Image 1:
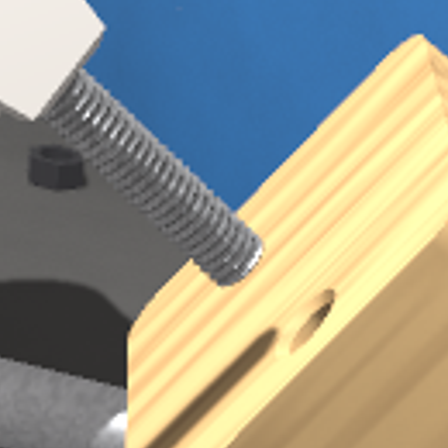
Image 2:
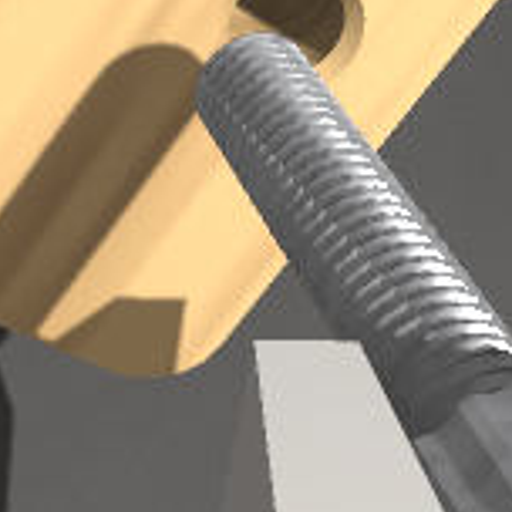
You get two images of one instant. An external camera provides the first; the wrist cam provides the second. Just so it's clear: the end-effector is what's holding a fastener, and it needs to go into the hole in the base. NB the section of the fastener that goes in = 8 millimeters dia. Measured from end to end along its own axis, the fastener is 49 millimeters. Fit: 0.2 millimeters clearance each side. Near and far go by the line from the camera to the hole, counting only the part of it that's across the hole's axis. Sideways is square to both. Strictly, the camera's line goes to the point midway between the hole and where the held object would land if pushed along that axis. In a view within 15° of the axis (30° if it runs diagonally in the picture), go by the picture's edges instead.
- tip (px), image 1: (240, 263)
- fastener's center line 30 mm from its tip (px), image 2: (435, 359)
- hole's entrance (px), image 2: (288, 32)
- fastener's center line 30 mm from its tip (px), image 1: (71, 101)
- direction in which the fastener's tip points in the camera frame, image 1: [0.70, 0.67, 0.24]
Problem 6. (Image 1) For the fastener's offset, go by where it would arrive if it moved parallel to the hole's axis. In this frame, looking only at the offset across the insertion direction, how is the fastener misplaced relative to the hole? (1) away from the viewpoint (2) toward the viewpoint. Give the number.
1
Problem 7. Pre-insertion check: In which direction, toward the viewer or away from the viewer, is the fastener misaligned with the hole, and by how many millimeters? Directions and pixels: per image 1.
Away from the viewer, 5 mm
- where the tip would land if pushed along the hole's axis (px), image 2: (228, 14)
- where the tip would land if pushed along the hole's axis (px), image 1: (299, 313)
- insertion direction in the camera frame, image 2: [-0.03, -0.67, 0.75]
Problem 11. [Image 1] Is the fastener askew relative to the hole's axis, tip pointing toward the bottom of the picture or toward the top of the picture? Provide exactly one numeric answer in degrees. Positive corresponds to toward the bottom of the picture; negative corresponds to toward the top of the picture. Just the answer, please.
3
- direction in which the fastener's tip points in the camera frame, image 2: [-0.21, -0.64, 0.74]
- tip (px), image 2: (249, 83)
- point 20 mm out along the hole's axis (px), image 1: (179, 216)
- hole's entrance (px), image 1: (305, 323)
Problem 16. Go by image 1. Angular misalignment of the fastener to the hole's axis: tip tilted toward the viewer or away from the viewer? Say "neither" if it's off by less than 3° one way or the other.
away
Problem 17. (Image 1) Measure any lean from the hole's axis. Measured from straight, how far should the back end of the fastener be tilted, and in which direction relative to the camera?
10°, away from the camera
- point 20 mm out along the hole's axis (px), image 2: (343, 191)
